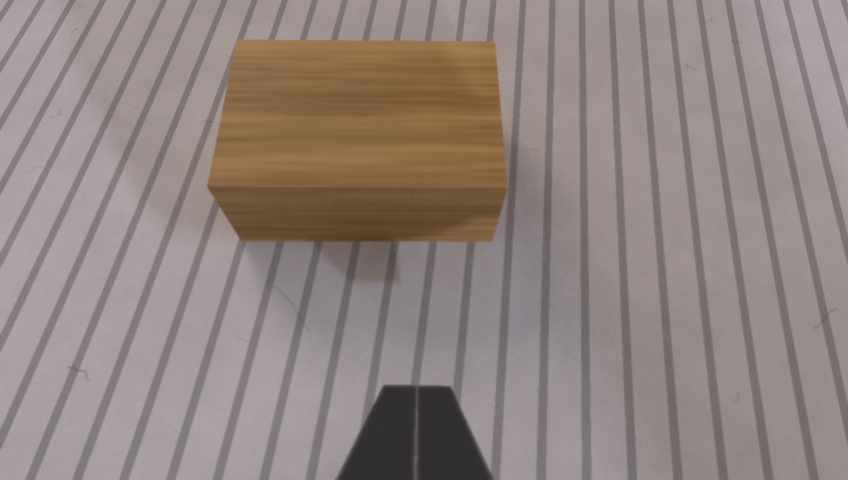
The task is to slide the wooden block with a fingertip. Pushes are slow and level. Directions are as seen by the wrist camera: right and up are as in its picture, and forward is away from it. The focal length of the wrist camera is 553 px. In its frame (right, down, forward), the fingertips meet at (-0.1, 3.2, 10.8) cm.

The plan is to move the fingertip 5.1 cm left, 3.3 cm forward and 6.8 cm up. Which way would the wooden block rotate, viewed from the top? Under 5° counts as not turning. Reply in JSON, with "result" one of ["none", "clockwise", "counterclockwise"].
{"result": "clockwise"}

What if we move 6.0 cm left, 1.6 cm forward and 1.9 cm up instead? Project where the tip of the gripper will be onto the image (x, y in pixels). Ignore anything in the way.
(148, 297)
